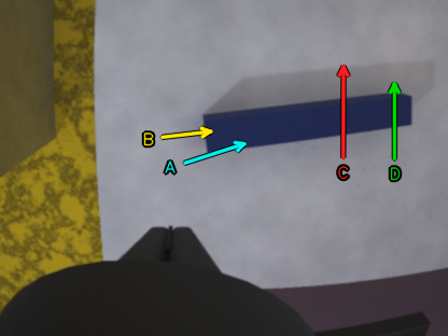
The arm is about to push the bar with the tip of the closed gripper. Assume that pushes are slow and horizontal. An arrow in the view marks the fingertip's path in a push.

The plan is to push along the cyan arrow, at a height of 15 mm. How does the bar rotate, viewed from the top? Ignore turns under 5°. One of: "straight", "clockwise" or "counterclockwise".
straight
